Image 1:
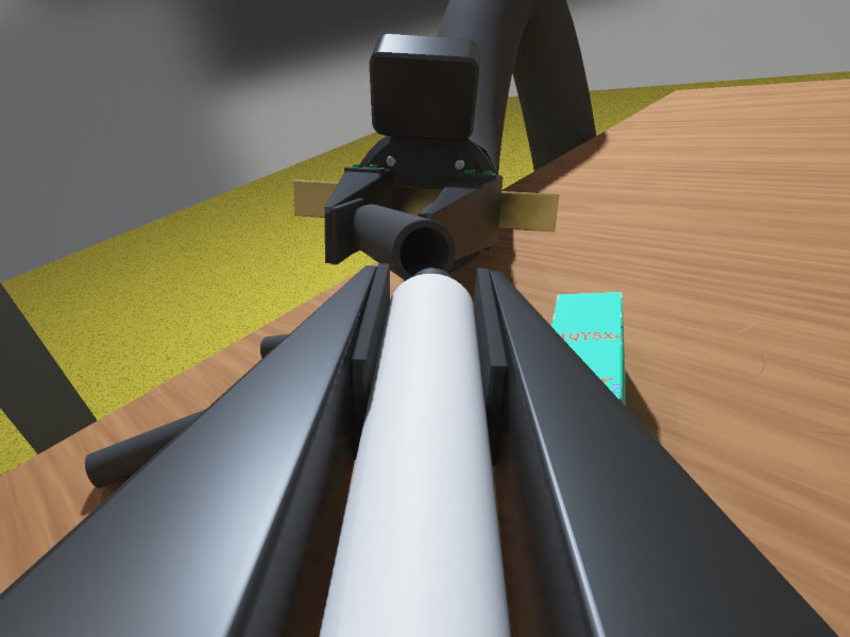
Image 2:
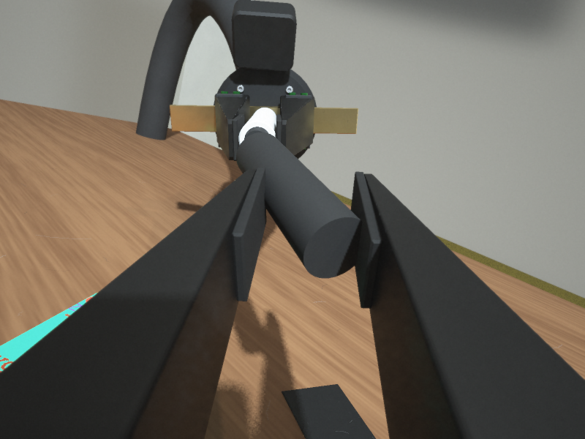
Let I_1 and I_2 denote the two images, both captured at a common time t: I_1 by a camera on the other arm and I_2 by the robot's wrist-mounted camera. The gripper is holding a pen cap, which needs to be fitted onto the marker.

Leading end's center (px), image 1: [424, 253]
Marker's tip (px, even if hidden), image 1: [432, 278]
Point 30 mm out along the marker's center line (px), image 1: [434, 234]
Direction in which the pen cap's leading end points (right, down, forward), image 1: [0.32, 0.26, -0.91]
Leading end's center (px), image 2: [259, 155]
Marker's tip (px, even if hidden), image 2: [255, 145]
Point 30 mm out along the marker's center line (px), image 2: [250, 160]
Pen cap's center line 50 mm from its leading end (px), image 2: [323, 232]
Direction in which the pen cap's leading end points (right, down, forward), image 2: [-0.38, -0.51, 0.78]
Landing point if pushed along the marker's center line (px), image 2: [261, 147]
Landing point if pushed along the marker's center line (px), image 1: [422, 281]

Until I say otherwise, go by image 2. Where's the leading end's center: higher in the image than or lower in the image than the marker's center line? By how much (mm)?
Lower, 0.7 mm

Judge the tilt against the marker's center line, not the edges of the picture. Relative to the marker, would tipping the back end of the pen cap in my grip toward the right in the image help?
No

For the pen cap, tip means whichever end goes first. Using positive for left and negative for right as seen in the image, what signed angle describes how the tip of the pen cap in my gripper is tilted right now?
20°

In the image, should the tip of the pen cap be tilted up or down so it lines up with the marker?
down

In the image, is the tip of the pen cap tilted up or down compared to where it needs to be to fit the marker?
up
